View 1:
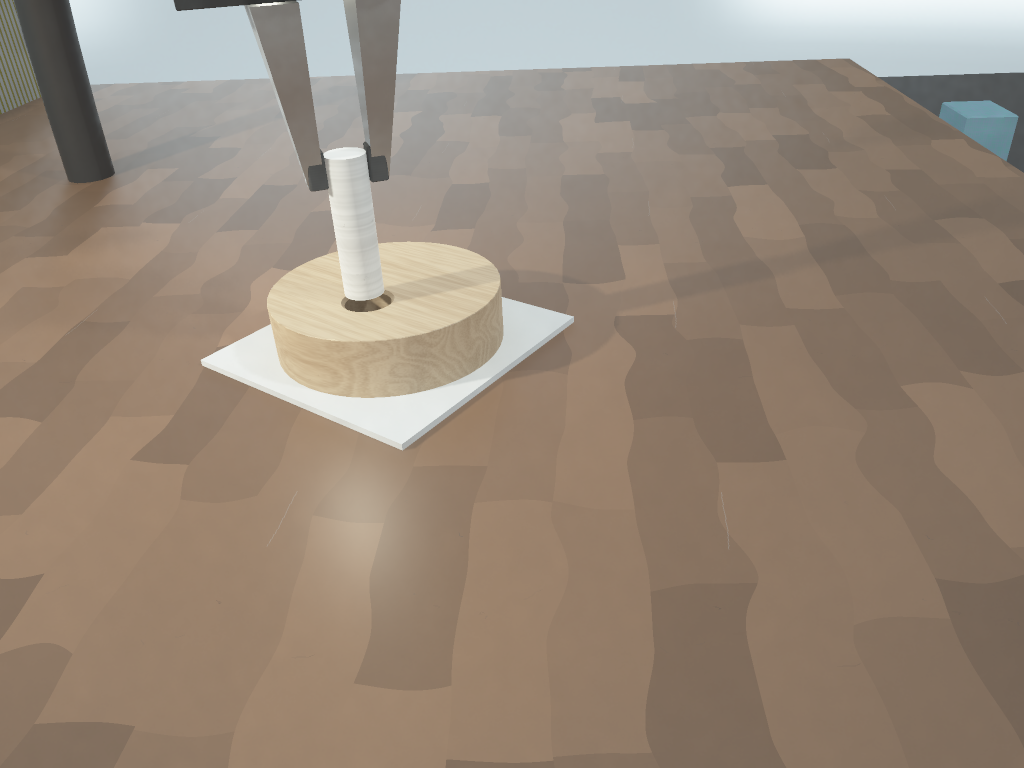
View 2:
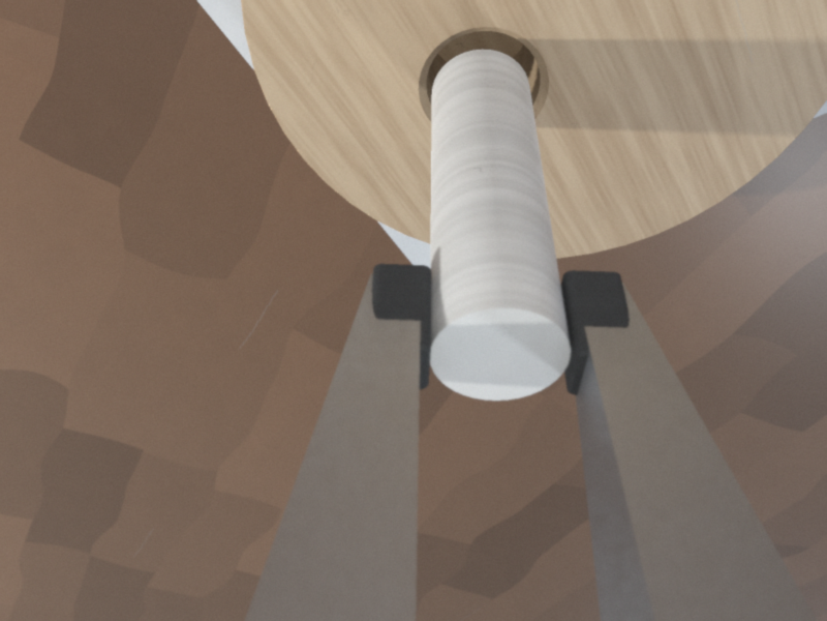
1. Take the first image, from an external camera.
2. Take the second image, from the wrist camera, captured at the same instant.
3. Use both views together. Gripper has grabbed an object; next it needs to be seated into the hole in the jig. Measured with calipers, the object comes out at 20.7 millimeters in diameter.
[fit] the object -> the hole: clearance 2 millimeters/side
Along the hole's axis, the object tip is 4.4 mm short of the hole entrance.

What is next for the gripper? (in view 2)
It's lined up and straight, so slide it straight in.
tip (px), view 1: (364, 292)
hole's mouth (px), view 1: (367, 300)
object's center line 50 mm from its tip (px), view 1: (351, 200)
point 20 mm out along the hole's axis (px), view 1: (362, 265)
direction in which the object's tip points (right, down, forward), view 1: [0.04, 0.85, 0.52]
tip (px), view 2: (480, 94)
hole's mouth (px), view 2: (483, 88)
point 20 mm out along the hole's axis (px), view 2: (487, 141)
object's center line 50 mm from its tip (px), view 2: (492, 252)
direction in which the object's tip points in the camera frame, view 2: [0.02, -0.72, 0.70]
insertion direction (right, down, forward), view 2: [0.02, -0.72, 0.70]
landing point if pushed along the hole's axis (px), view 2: (479, 84)
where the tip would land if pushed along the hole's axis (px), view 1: (365, 299)
